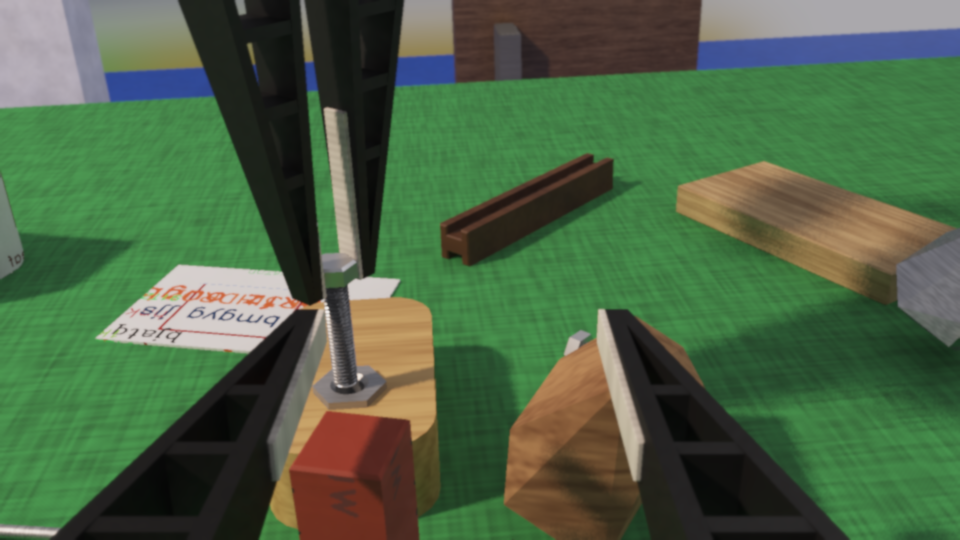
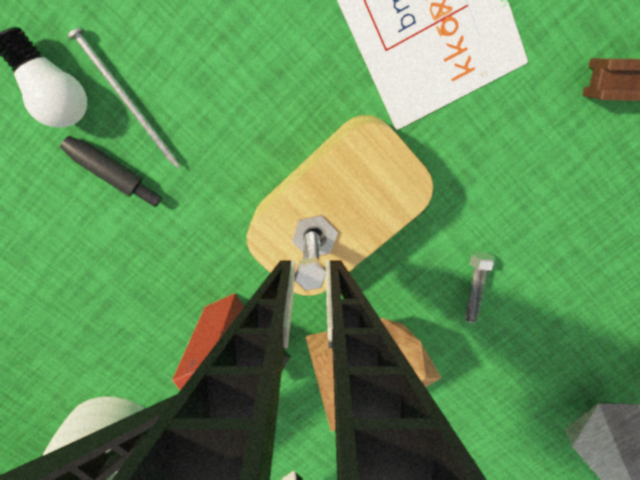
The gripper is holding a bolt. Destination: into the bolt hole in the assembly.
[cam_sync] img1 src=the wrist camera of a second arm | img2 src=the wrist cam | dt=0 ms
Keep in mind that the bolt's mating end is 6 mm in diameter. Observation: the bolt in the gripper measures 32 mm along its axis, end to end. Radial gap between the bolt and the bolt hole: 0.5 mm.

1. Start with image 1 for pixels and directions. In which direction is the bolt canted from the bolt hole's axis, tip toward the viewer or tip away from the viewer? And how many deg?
0.0°
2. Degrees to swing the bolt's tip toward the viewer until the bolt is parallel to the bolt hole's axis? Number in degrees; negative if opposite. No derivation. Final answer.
0.0
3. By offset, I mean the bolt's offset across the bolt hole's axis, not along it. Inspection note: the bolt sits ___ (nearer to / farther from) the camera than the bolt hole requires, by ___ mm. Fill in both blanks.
Nearer to, 1 mm
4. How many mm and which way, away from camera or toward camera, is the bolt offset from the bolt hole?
1 mm toward the camera.
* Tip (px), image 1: [346, 381]
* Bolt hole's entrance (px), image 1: [349, 383]
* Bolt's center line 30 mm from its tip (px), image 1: [333, 269]
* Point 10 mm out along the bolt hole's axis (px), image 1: [345, 348]
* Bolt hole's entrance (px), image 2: [314, 237]
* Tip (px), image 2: [312, 239]
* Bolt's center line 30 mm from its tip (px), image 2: [310, 274]
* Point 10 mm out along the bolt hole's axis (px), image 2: [314, 247]
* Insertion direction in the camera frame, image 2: [0.00, -0.38, 0.92]
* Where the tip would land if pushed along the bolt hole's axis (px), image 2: [312, 237]
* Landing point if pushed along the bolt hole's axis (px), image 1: [346, 385]
